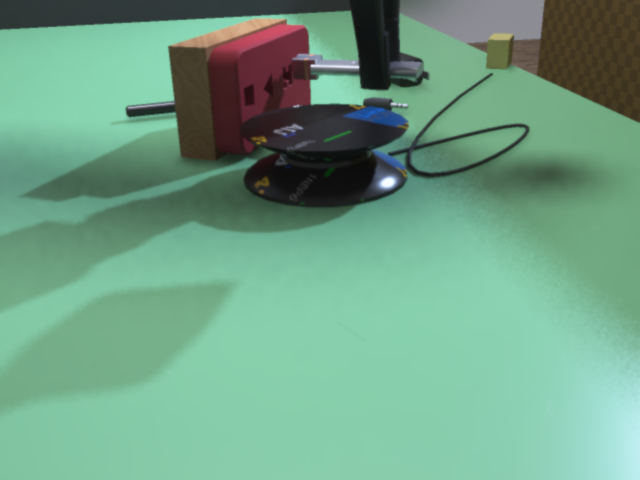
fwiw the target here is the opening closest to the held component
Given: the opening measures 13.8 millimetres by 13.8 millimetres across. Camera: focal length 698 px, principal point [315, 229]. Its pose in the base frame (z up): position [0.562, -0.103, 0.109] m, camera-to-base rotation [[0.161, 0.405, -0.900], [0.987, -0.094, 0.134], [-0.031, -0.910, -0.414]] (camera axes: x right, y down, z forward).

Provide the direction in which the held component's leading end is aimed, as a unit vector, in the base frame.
[-0.52, -0.85, -0.02]
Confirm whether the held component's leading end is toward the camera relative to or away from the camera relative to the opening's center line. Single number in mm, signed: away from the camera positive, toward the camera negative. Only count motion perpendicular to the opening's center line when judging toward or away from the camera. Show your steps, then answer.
Leading end at [295, 66], opening at [287, 76]
Gap along the axis ≈ 7.3 mm
Pushed straight in, it lands at [285, 65]
Its miss has a component of 2.1 px toward the camera
Scale that way ≈ 0.59 px/mm
Offset = 2.1 / 0.59 = 3.6 mm
Answer: -3.6
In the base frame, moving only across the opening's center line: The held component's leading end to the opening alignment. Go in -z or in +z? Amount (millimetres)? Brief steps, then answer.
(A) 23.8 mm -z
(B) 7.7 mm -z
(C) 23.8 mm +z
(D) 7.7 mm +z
Move down in the image ≈ 7.1 mm, along [0.19, -0.11, -0.98]
Move away from the camera ≈ 3.6 mm, along [-0.84, 0.50, -0.22]
z: 7.1 × -0.98 + 3.6 × -0.22 = -7.7 mm
Answer: B
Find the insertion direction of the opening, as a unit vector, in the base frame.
[-0.51, -0.86, 0.00]
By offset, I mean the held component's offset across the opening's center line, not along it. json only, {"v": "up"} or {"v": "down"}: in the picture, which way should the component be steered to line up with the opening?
{"v": "down"}
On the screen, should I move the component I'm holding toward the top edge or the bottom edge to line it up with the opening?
bottom
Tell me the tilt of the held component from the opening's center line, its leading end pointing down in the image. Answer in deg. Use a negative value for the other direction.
1
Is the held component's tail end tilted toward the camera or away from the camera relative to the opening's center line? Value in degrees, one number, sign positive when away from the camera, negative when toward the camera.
-1
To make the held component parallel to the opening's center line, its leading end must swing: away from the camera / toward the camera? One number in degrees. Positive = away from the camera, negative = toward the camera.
-1
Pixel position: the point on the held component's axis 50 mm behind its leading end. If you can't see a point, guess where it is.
[365, 68]
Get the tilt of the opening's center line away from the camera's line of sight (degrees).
66°
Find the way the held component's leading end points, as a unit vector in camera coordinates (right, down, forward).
[-0.92, -0.11, 0.36]
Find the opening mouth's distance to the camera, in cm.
49.7 cm
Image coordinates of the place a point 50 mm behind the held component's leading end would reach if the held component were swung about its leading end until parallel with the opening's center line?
[365, 69]
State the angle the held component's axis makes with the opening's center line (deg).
1°
